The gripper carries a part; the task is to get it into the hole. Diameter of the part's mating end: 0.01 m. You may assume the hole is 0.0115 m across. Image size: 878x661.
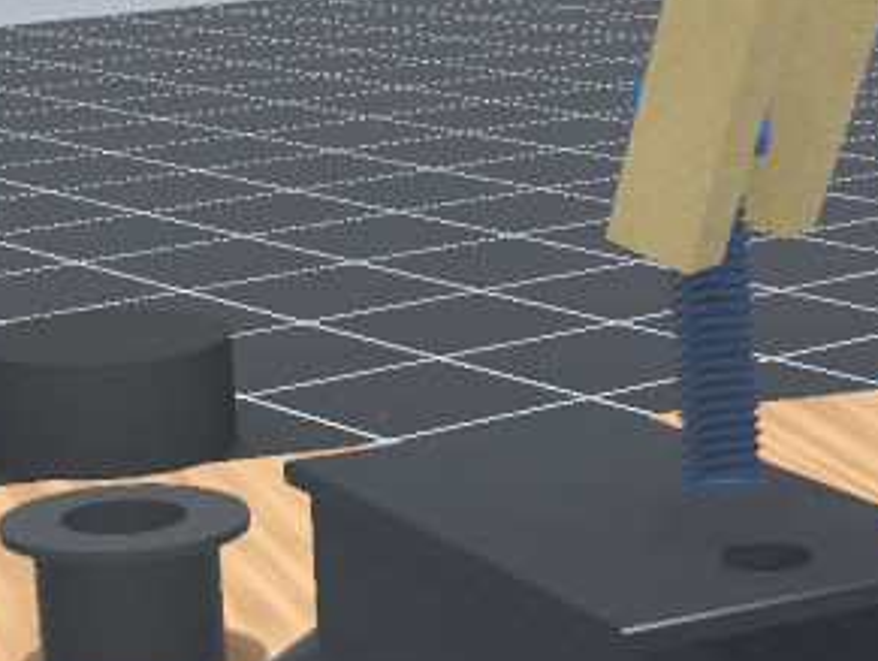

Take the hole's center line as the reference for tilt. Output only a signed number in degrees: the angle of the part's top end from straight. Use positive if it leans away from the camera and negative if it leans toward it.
20
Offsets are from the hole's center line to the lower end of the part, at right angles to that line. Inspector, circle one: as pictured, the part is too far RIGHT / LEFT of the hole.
Left
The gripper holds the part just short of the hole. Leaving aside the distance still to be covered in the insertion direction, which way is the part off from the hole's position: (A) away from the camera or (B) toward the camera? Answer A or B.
A
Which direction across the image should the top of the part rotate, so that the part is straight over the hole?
Right
